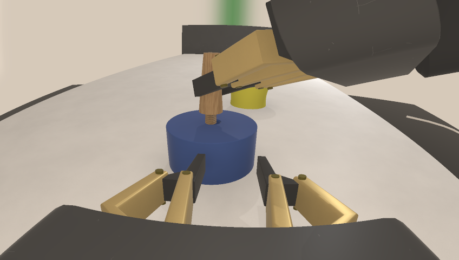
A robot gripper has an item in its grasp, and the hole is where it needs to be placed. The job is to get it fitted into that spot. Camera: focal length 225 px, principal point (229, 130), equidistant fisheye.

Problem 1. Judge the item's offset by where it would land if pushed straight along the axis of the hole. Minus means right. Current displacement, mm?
2.3 mm

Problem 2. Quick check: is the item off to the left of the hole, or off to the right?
It's off to the left.

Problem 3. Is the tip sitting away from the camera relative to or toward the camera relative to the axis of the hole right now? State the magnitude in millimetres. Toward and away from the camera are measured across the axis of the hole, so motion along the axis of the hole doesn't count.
Can't tell exactly from this view: somewhere between 7.0 mm toward and 4.0 mm away. I'd look again from closer, or from another side.
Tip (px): (210, 122)
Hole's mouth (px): (213, 121)
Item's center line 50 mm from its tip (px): (211, 63)
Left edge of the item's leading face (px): (205, 122)
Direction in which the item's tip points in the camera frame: [-0.03, 0.92, 0.39]

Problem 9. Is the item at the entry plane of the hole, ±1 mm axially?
Yes
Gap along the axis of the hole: 0.4 mm
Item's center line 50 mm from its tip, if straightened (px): (211, 63)
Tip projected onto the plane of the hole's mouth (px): (210, 123)
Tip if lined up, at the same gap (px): (213, 121)
